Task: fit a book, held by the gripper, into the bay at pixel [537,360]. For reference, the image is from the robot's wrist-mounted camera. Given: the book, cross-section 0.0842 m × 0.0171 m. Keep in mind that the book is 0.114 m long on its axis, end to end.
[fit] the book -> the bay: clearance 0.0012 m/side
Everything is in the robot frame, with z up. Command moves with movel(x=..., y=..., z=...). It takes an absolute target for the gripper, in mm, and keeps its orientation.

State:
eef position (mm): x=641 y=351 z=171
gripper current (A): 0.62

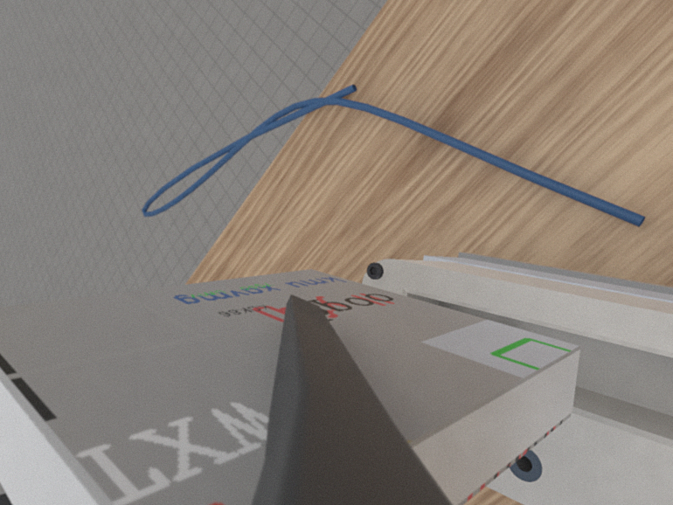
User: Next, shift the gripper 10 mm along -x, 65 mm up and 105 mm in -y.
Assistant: movel(x=631, y=246, z=236)
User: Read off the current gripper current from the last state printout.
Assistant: 0.62 A
